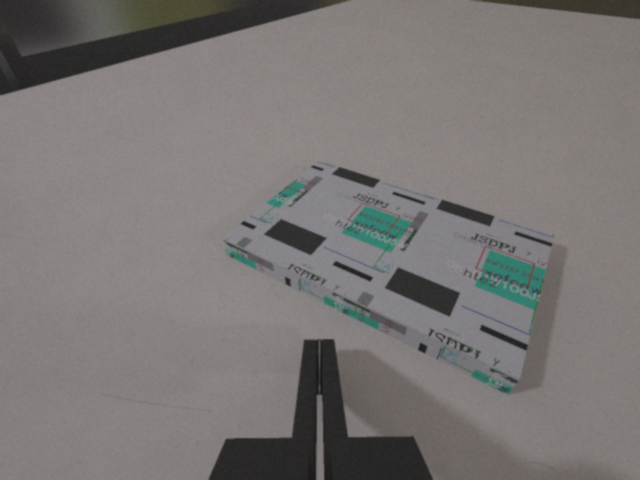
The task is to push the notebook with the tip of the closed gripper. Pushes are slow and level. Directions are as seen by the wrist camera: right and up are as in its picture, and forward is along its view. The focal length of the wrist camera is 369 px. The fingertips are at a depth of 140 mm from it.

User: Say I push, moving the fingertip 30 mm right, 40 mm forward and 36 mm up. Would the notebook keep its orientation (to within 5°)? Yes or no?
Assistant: Yes

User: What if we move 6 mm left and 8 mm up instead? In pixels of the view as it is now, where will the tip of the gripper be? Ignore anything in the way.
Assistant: (304, 337)
